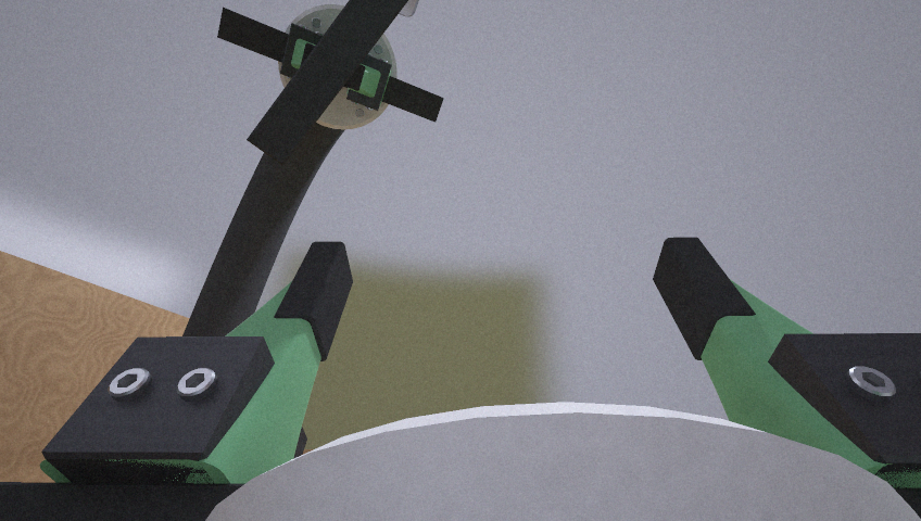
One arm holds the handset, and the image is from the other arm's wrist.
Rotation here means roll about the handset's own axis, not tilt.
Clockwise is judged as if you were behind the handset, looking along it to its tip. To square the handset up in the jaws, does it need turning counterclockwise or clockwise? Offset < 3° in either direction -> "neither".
Clockwise

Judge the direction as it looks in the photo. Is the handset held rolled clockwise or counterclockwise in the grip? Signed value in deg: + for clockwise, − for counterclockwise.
21

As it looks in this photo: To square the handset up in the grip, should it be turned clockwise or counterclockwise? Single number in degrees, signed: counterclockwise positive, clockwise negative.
21
